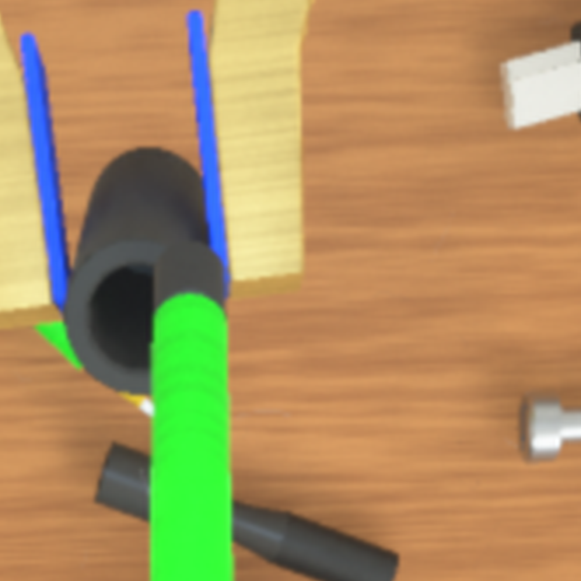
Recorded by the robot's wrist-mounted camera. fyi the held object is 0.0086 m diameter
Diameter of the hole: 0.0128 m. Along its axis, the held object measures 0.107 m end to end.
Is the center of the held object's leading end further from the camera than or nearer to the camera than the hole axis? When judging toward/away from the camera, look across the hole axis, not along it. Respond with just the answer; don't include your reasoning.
Nearer
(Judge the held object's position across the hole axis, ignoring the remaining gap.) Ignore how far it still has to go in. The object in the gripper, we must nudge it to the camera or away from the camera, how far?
Away from the camera, 8.2 mm.
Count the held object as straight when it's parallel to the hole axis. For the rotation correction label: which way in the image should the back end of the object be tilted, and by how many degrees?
Left, 3°
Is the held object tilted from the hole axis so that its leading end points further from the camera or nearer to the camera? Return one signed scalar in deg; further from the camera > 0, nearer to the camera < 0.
-20
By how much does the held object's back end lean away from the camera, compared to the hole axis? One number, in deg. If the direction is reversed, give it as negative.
20
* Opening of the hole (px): (138, 319)
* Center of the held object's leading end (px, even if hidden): (189, 268)
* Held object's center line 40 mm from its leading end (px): (190, 507)
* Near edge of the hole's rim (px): (142, 265)
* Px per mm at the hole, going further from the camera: 8.3
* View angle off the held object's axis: 35°
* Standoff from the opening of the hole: 0.0056 m
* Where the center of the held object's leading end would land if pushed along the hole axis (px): (190, 255)
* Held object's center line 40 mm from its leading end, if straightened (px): (185, 382)
